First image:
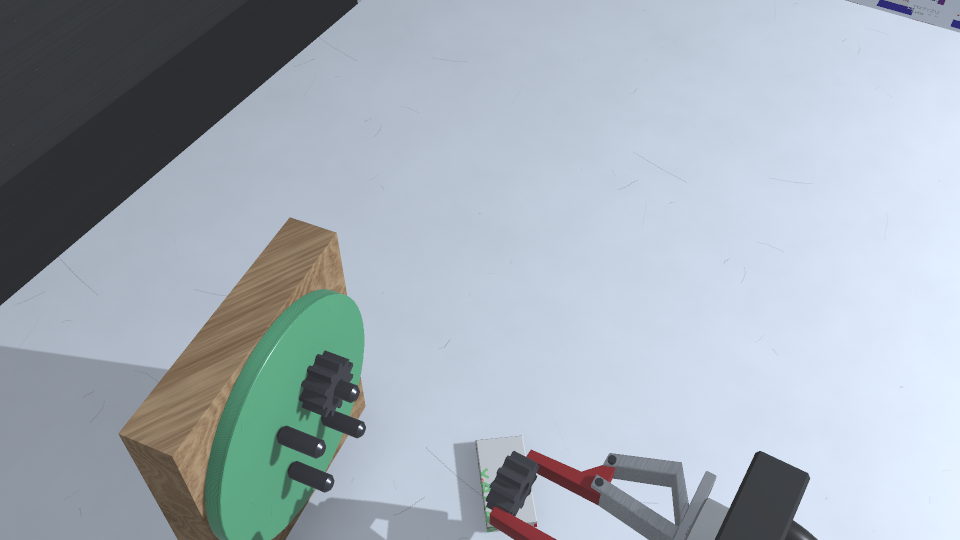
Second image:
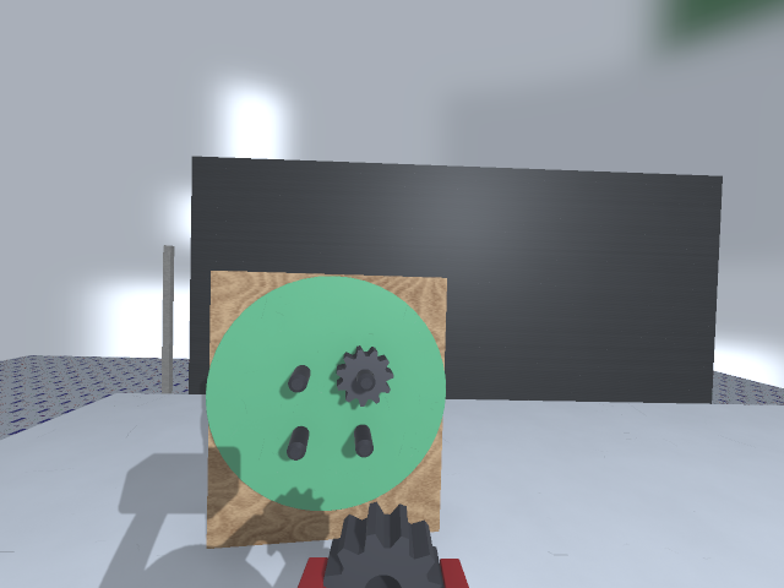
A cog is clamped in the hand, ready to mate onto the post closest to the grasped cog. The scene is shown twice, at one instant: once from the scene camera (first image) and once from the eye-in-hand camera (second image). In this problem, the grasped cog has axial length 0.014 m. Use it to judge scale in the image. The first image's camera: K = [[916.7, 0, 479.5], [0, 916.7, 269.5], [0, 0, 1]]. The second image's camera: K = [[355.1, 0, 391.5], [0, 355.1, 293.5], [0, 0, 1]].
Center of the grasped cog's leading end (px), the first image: (500, 478)
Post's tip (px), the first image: (363, 431)
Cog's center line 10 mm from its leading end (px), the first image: (518, 488)
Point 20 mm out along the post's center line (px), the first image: (396, 444)
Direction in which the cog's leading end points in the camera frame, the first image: [-0.86, -0.39, 0.34]
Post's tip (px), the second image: (364, 450)
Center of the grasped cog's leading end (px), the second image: (383, 554)
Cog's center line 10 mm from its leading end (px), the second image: (383, 582)
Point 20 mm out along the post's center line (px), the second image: (367, 470)
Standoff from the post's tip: 80.1 mm
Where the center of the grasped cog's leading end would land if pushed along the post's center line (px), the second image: (365, 438)
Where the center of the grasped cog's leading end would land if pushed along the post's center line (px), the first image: (362, 425)
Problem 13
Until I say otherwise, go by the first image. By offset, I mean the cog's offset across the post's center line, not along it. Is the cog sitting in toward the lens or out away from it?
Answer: in
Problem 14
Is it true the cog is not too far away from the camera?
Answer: Yes
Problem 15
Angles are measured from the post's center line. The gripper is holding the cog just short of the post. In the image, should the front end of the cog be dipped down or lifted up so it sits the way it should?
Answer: down
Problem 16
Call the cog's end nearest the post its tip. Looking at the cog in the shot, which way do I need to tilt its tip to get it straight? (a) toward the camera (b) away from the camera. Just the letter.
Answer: a
